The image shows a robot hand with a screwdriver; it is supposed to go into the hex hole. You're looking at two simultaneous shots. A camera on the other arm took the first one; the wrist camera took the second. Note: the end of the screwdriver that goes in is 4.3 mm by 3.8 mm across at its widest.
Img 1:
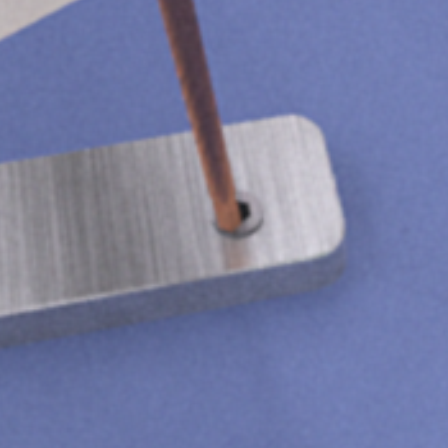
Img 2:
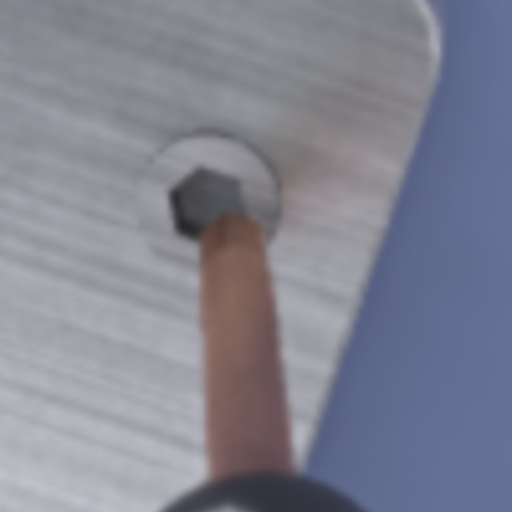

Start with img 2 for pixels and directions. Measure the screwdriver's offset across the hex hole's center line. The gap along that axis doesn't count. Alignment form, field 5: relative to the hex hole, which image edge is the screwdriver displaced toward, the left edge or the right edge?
Right edge
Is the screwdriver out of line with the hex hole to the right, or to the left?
right
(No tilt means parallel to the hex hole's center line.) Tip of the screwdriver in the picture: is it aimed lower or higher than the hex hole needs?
higher
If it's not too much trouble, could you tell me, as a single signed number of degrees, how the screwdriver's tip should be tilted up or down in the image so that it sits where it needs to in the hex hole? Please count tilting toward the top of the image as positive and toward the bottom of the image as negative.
-3°
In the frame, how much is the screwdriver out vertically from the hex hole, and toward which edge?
2.1 mm, toward the bottom edge
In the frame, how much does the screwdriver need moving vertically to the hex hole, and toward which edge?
2.1 mm, toward the top edge
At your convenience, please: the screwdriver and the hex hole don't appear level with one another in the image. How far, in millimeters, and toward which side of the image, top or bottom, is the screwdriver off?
Toward the bottom, 2.1 mm
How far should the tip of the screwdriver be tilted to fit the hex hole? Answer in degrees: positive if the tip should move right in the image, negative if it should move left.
+6°
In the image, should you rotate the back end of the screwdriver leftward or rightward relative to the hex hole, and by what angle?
Leftward, 6°
